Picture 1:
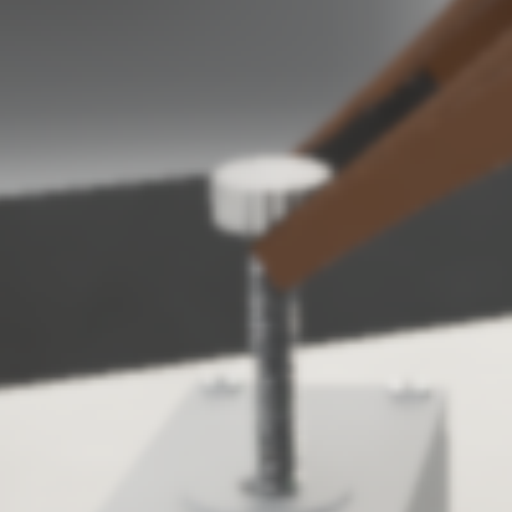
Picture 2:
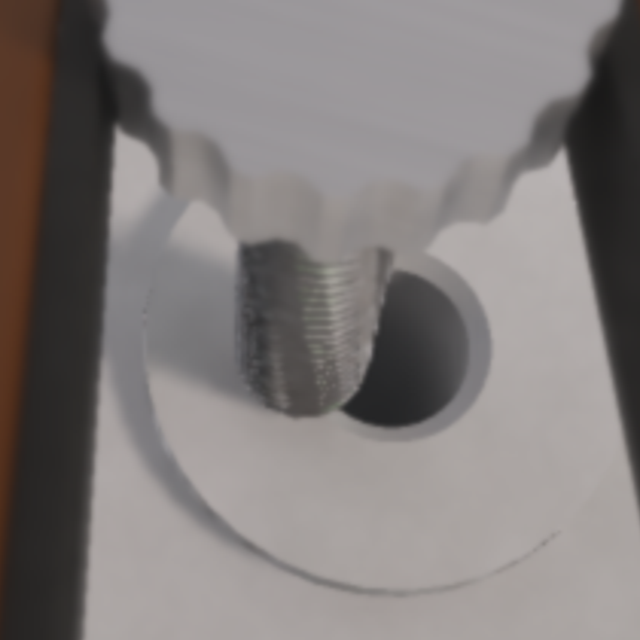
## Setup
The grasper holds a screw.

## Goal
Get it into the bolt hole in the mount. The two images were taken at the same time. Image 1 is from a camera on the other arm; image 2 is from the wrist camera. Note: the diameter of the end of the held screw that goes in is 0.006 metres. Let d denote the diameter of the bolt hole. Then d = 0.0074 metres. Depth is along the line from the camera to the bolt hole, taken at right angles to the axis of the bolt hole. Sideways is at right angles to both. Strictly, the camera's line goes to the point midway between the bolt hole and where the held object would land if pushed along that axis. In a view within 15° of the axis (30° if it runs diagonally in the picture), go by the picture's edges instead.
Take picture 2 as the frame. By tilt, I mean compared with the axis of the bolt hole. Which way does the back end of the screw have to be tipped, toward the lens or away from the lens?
Away from the lens
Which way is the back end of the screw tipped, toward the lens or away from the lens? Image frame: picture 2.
Toward the lens
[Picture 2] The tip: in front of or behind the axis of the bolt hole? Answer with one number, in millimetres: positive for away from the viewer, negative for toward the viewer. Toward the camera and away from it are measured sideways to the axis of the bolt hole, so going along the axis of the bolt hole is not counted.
-2
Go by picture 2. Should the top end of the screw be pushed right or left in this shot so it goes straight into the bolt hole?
Right.
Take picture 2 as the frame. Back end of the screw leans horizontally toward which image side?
Left
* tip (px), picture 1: x=278, y=492
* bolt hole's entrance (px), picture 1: x=269, y=484
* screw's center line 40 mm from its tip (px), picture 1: x=271, y=197
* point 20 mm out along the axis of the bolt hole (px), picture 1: x=264, y=339
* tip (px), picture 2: x=301, y=355
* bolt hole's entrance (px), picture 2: x=391, y=342
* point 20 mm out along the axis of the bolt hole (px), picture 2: x=468, y=198
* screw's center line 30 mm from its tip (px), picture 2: x=332, y=114
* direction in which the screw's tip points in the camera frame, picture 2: [0.00, 0.33, 0.94]
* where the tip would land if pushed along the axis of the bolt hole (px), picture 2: x=300, y=356
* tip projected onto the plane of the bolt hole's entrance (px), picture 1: x=278, y=494
